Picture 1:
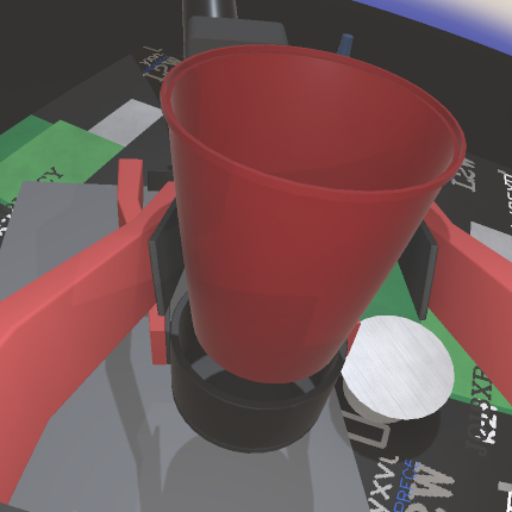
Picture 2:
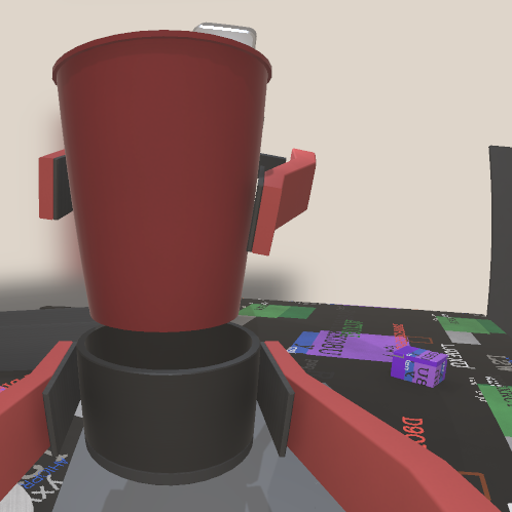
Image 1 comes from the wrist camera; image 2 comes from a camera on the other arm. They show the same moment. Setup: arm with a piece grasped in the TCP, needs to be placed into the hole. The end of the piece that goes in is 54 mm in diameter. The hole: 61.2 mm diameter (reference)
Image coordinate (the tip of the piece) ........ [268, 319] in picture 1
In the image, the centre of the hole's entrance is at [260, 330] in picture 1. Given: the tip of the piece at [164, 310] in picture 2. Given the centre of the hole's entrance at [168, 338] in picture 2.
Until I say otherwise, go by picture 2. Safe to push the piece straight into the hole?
Yes. It's lined up and straight, so slide it straight in.
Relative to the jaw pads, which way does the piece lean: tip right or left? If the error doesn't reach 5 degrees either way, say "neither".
right
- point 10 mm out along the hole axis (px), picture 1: [263, 314]
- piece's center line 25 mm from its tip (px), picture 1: [279, 272]
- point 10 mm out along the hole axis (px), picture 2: [168, 311]
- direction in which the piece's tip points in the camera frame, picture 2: [0.01, 0.97, 0.24]
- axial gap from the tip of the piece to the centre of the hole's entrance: 9.9 mm
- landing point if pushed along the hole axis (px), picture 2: [164, 336]
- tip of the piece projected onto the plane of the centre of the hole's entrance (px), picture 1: [264, 335]
